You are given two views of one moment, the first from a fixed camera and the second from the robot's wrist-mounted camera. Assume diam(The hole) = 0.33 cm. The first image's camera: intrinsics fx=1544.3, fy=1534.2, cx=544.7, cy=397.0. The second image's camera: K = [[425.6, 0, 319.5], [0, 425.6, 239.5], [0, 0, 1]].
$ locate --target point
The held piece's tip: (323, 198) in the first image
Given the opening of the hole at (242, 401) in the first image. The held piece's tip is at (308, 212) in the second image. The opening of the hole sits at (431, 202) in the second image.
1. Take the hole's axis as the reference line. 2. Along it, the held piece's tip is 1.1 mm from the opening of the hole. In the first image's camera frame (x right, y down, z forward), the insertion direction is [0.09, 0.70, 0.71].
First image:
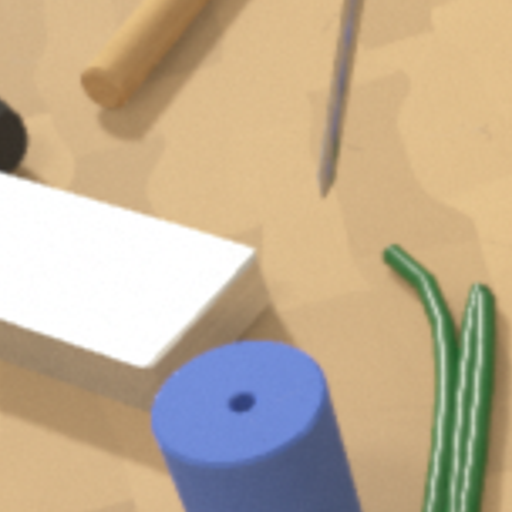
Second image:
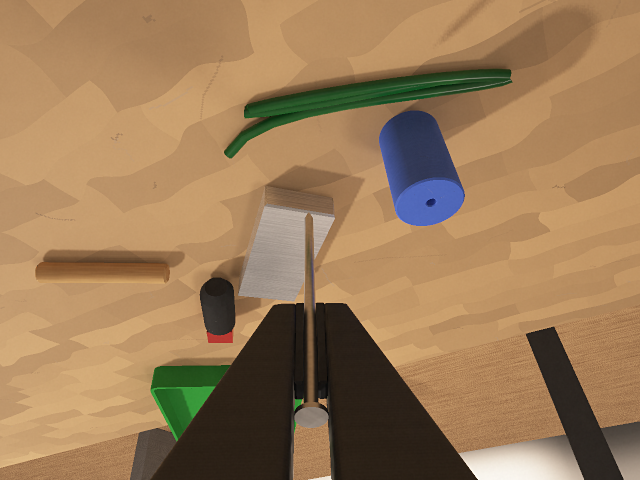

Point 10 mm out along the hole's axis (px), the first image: (224, 346)
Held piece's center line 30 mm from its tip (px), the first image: (349, 30)
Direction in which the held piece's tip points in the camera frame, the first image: [-0.22, 0.67, 0.71]
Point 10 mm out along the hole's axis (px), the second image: (438, 225)
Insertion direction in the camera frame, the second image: [-0.06, -0.77, 0.63]
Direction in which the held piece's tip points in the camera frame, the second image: [-0.03, -0.54, 0.84]
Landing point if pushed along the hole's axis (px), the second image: (308, 210)
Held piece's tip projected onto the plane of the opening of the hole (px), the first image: (324, 204)
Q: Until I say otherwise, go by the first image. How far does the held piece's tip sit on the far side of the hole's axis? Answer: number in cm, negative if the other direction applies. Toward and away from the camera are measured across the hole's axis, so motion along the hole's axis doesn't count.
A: 3.7
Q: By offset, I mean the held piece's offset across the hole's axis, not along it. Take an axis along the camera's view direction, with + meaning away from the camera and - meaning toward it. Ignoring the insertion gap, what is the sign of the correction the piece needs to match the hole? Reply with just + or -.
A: -
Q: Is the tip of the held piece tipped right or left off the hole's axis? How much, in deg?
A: Left, 17°
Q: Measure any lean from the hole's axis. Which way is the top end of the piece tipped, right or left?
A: It's tipped right.
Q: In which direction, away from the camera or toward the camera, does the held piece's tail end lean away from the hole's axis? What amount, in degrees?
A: Toward, 7°
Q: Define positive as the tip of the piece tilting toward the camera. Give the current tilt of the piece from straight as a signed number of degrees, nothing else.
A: -7
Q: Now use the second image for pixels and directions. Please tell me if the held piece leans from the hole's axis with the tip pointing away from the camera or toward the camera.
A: Away
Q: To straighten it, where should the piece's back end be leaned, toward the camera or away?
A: It should be leaned away from the camera.
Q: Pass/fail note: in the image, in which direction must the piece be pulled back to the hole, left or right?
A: Right
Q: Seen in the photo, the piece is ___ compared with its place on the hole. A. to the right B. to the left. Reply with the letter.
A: B
